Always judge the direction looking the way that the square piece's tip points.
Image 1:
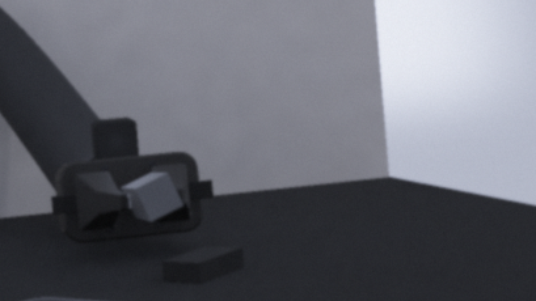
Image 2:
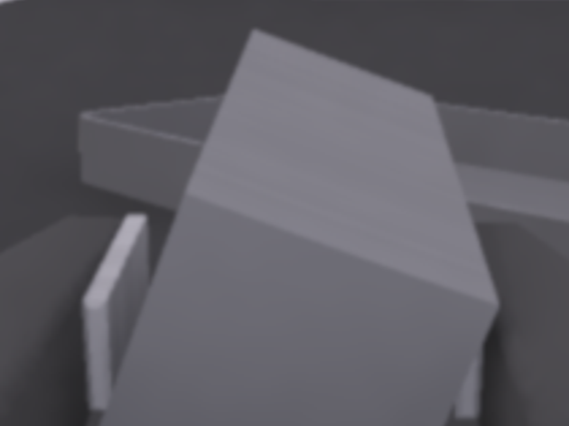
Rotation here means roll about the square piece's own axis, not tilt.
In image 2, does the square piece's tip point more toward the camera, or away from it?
Away
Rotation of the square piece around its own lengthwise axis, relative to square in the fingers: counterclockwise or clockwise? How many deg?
Clockwise, 20.4°
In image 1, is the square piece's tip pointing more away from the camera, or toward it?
Toward
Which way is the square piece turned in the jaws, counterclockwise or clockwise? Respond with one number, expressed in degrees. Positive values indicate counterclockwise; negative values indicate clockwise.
-20.4
